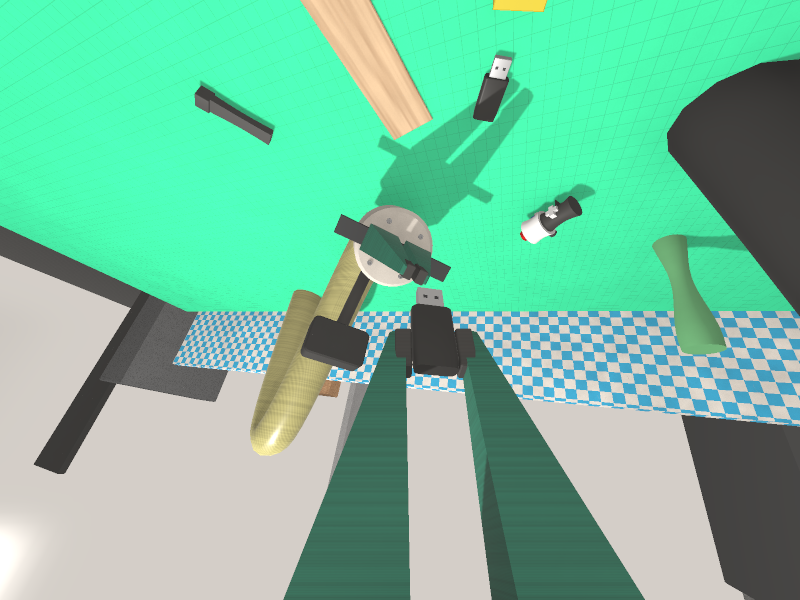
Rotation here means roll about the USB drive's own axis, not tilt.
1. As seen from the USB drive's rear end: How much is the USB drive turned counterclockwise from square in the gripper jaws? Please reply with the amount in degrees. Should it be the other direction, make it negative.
-11

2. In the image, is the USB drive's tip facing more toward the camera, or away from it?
away

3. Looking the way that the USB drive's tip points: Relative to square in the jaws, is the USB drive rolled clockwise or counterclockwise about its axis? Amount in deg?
clockwise, 11°
